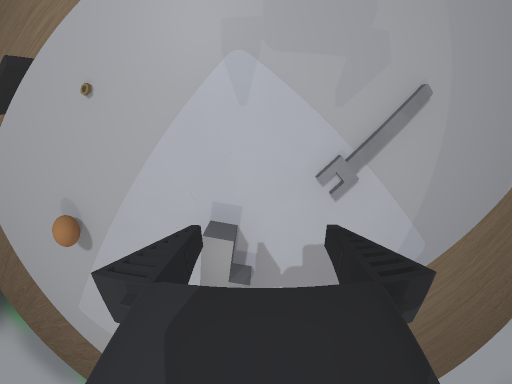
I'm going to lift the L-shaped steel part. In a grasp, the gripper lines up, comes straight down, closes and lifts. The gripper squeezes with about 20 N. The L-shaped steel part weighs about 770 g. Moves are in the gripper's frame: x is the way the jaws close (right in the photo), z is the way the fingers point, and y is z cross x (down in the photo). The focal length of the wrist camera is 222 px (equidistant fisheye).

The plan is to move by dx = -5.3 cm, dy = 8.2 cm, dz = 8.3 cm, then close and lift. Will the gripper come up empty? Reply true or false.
false
